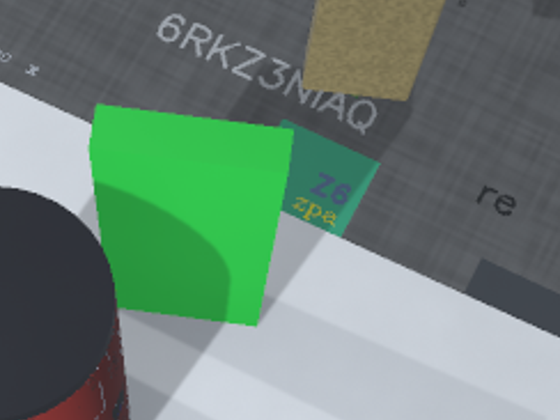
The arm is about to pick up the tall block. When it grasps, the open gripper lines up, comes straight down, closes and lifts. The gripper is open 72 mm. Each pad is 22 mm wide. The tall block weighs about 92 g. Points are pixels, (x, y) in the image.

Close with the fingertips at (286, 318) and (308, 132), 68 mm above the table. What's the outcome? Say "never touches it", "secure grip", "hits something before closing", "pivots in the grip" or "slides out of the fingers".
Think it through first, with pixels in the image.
Way in: clear.
The fingers overlap it by 39 mm from their tips.
Width at the pads: 15 mm
Once gripped, the pads press on it head-on.
Weight: about 92 g
Center of mass: (188, 231), 30 mm horizontally from the middle of where it's gripped
The pads can hold that.
Answer: secure grip
